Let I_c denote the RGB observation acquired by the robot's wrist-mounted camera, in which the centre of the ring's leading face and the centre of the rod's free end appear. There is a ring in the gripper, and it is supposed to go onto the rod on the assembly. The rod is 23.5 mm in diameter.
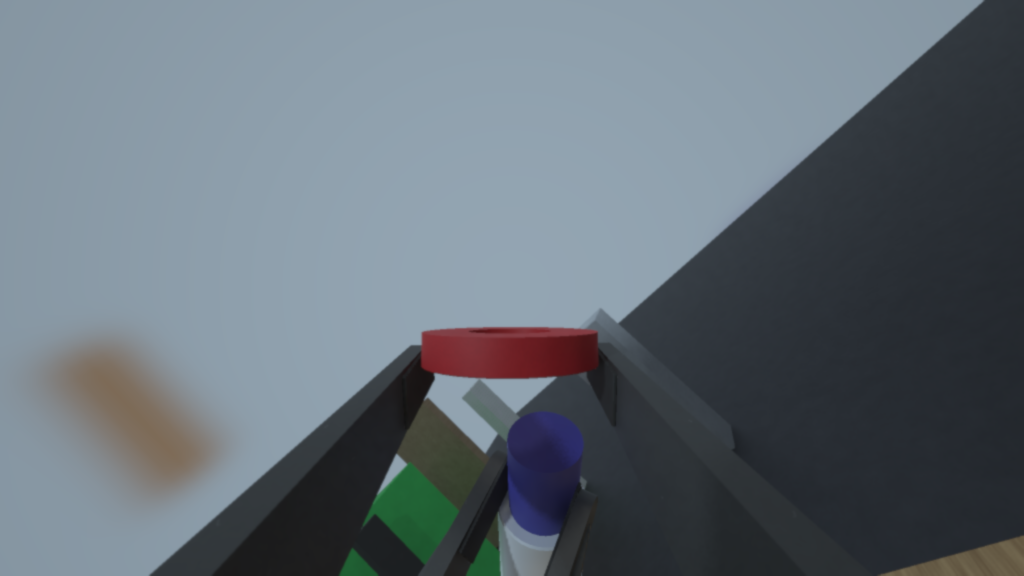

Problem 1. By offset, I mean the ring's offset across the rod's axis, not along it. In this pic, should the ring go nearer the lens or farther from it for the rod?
Nearer
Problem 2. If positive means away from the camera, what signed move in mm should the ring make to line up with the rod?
-6.1 mm
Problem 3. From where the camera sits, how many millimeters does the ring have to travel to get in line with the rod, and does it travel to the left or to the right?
10.7 mm, to the right
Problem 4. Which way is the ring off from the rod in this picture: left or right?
left
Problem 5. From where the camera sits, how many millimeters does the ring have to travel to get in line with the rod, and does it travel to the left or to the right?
10.7 mm, to the right
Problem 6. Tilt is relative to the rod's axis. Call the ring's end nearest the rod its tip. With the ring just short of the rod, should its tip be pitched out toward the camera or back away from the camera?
Back away from the camera
